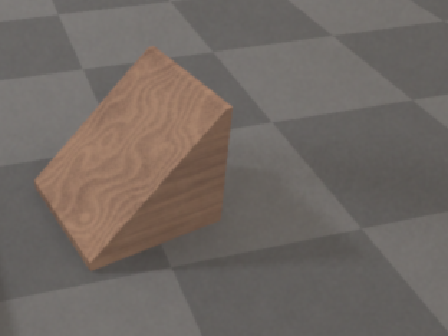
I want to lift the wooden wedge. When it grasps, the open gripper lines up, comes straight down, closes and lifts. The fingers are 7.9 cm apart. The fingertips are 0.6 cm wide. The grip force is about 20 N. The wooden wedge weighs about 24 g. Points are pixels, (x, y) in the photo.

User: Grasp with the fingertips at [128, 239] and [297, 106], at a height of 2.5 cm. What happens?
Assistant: It slips out as the fingers close.
